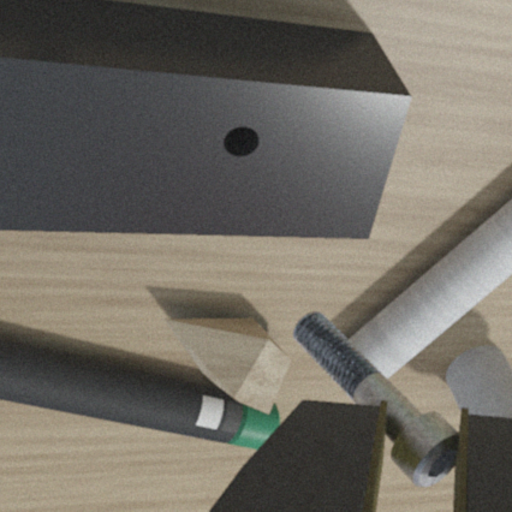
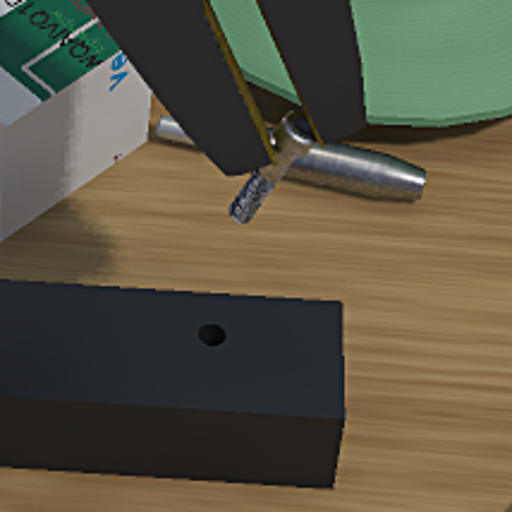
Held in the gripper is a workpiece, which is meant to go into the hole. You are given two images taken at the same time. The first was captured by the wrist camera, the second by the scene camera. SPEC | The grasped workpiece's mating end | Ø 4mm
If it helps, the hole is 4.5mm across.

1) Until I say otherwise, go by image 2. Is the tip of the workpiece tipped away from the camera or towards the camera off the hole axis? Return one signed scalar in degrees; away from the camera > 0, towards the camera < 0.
-5
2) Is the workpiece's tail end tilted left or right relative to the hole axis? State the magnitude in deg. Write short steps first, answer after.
Tip at [238, 214]
20 mm back along its center line: [297, 132]
If it were straight, that would be at [249, 127]
The difference has a component of 48.5 px right
At about 6.69 px/mm, that's 48.5 / 6.69 = 7.2 mm
Its tail end leans asin(7.2 / 20) = 21° that way, so its tip points left
=> 21° right
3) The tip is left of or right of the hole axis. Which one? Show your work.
Tip at [238, 214], hole at [212, 335]
Gap along the axis ≈ 32.3 mm
Pushed straight in, it lands at [221, 346]
Its miss has a component of 11.2 px right
Scale that way ≈ 6.24 px/mm
Offset = 11.2 / 6.24 = 1.8 mm
=> Right
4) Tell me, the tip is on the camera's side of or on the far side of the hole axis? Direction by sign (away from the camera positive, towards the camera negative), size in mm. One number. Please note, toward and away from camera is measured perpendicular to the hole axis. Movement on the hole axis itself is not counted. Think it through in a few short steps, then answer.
Image 2: tip at [238, 214], hole at [212, 335]
Image 1: tip at [307, 325], hole at [241, 141]
Let g be the gap along the axis, d the offset away from image 2's camera, and s the offset to the right in image 2
s ≈ 1.8 mm
In image 2 it looks 18.8 mm out along the axis: 0.63 g + 0.78 d = 18.8
In image 1 it looks 20.2 mm out along the axis: 0.56 g - 0.72 d + 0.41 s = 20.2
Solving: g = 32.3 mm, d = -1.9 mm
=> -1.9
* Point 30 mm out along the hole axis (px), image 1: [291, 295]
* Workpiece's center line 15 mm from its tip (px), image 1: [397, 417]
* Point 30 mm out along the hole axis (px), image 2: [227, 213]
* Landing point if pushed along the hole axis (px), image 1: [251, 156]
